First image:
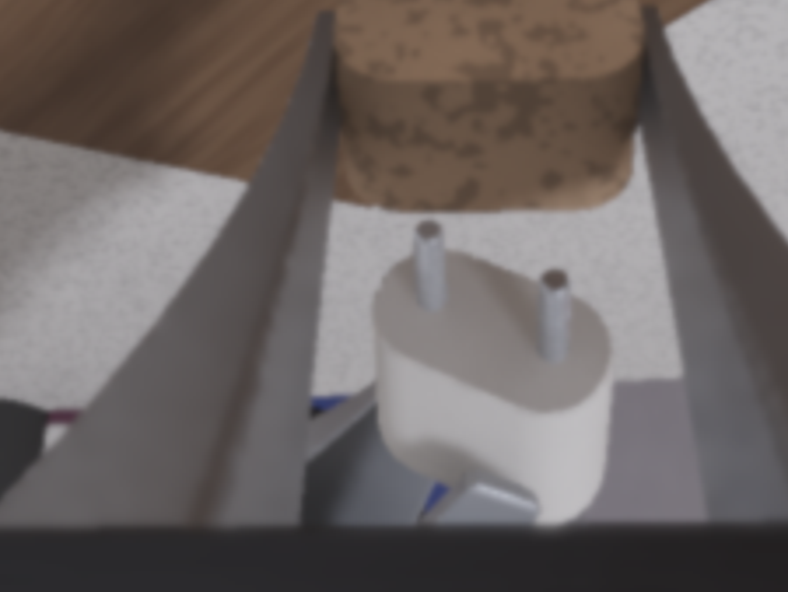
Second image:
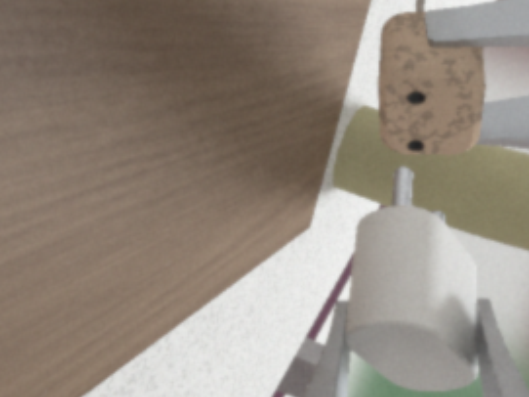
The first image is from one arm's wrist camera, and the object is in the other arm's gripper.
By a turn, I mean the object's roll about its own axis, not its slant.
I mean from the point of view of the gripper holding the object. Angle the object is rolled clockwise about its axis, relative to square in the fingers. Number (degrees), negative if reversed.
-26

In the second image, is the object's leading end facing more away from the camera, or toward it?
away

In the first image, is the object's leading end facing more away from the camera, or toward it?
toward
